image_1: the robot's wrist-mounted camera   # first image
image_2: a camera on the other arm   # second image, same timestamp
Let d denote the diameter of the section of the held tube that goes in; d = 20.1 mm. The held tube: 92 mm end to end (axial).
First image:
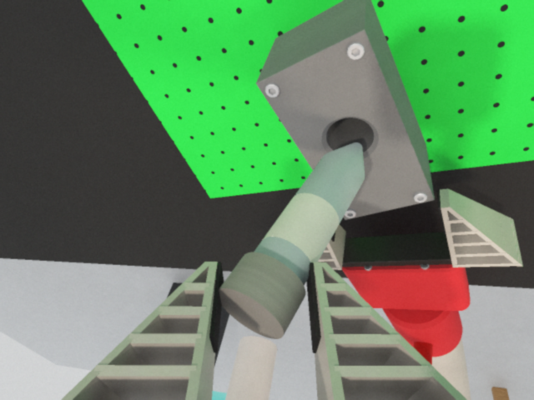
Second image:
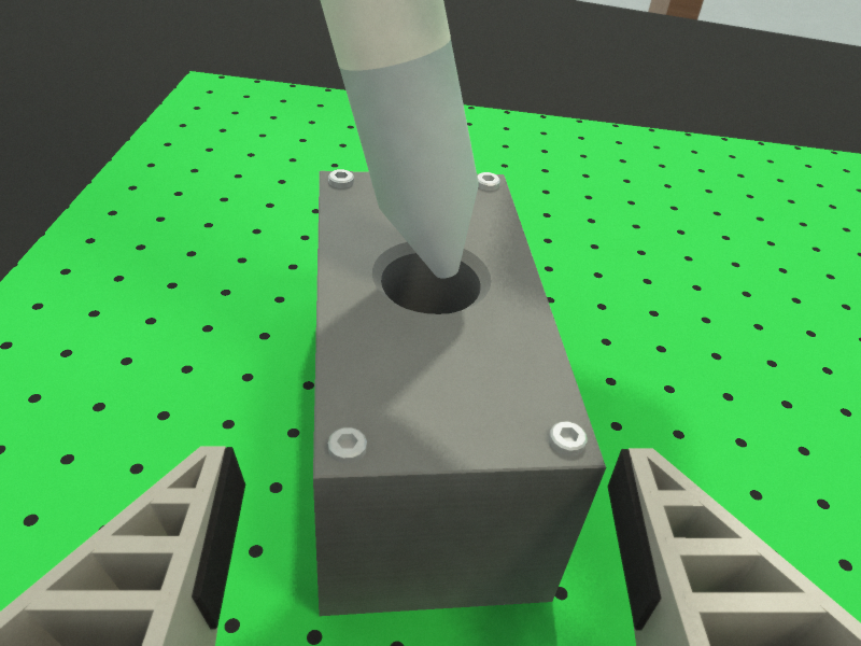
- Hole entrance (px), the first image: (349,140)
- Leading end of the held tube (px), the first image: (357,147)
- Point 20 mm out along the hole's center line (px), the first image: (347,168)
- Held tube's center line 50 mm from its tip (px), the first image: (309,221)
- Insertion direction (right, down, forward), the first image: [0.20, -0.72, 0.66]
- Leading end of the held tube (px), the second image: (446,271)
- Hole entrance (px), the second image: (431,274)
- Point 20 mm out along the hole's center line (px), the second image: (440,194)
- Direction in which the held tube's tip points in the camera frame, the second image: [0.21, 0.81, 0.54]
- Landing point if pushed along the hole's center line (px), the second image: (445,283)
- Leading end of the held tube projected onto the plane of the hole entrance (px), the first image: (357,142)
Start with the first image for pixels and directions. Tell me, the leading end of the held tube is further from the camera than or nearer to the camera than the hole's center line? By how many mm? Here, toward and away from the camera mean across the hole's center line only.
Further, 1.5 mm
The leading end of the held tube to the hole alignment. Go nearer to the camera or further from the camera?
Nearer
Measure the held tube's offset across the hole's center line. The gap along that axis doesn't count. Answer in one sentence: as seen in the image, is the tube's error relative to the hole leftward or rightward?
Its error is rightward.
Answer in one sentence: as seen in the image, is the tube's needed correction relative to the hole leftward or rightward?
Its needed correction is leftward.
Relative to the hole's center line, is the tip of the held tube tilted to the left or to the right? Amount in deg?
Right, 19°
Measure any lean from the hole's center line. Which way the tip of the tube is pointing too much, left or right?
It points too much to the right.
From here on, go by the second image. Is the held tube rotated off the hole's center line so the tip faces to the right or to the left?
Right
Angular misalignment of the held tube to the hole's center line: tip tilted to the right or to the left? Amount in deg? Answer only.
Right, 18°
